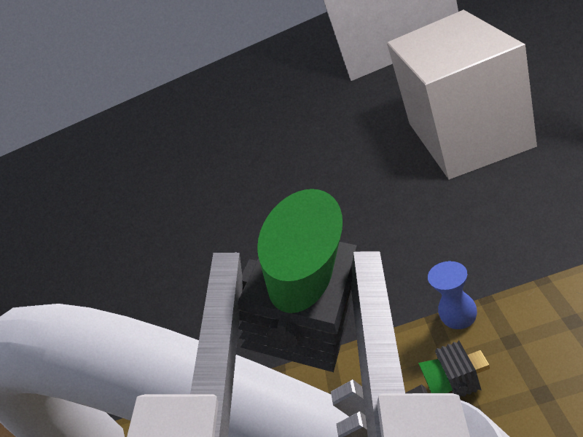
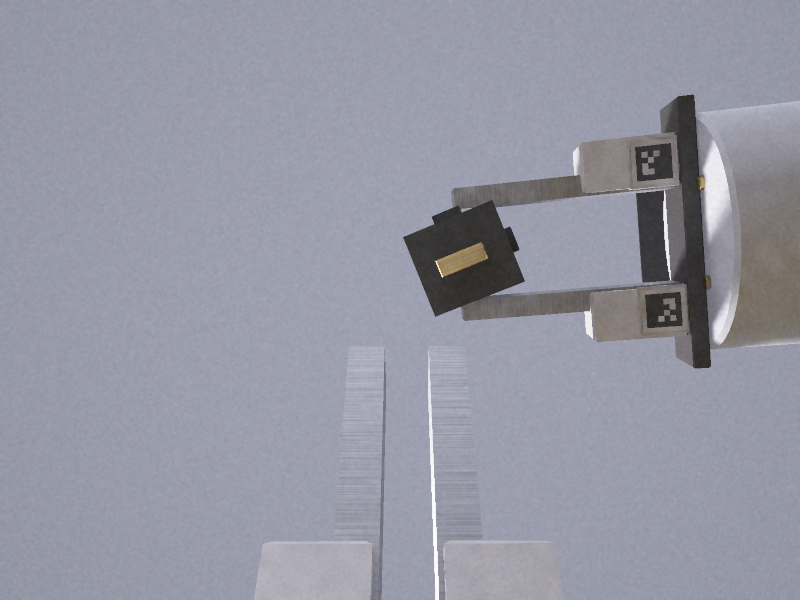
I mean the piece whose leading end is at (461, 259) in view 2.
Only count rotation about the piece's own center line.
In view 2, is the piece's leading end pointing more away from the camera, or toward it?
Toward
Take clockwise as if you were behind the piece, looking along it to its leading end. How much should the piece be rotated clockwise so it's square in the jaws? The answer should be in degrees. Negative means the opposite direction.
-17
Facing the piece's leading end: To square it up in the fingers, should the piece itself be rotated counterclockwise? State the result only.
No
